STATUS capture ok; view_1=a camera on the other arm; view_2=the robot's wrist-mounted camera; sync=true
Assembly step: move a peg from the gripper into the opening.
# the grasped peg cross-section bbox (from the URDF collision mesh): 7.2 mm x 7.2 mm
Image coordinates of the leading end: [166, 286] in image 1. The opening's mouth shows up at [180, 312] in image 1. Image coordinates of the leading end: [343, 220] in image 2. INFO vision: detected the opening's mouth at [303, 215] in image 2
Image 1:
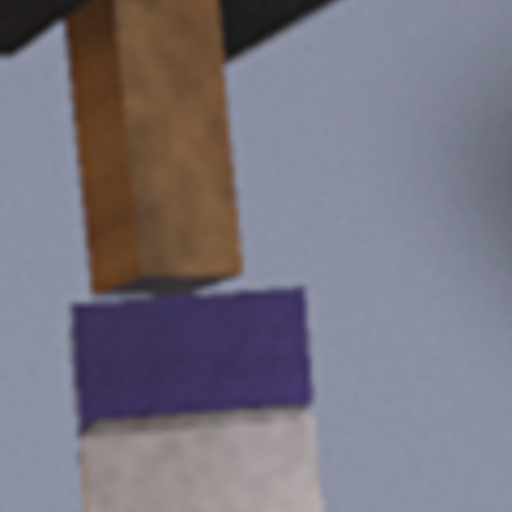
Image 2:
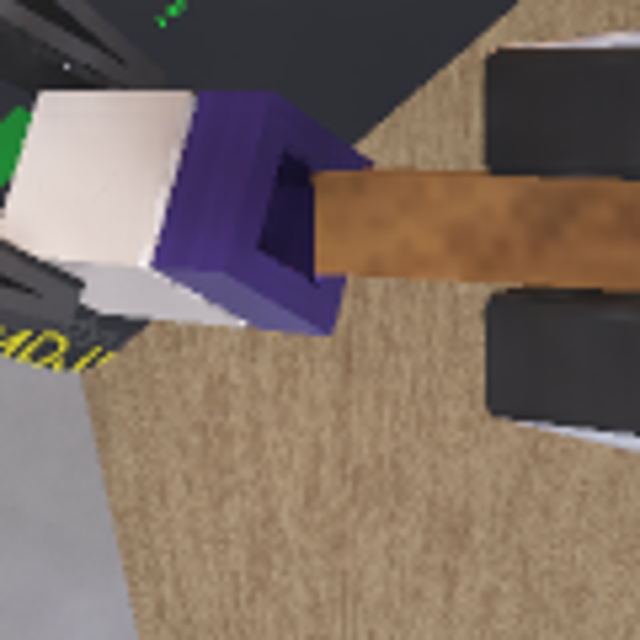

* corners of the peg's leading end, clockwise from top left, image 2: [313, 172], [370, 168], [372, 266], [315, 273]
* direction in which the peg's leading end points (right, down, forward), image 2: [-0.73, 0.03, 0.68]
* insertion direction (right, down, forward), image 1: [0.08, 0.99, 0.08]
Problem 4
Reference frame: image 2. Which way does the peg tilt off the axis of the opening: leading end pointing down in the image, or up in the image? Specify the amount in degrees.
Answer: down, 1°
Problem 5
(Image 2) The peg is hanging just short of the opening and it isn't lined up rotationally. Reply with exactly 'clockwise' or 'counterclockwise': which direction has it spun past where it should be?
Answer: counterclockwise
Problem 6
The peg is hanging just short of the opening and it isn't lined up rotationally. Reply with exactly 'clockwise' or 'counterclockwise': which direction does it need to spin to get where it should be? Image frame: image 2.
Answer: clockwise
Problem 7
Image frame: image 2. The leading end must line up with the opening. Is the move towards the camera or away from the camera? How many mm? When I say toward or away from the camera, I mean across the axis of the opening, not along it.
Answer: towards, 2.2 mm
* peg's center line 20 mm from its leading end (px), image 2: [595, 228]
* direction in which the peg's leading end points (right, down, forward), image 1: [0.10, 0.99, 0.08]
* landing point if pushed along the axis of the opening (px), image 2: [321, 219]
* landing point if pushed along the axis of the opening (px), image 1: [169, 317]
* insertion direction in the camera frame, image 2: [-0.73, 0.01, 0.69]
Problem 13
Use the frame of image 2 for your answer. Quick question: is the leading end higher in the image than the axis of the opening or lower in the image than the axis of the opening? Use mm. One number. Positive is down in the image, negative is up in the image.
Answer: 0.2
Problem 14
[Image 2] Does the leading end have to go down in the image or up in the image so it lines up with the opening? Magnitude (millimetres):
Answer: up, 0.2 mm
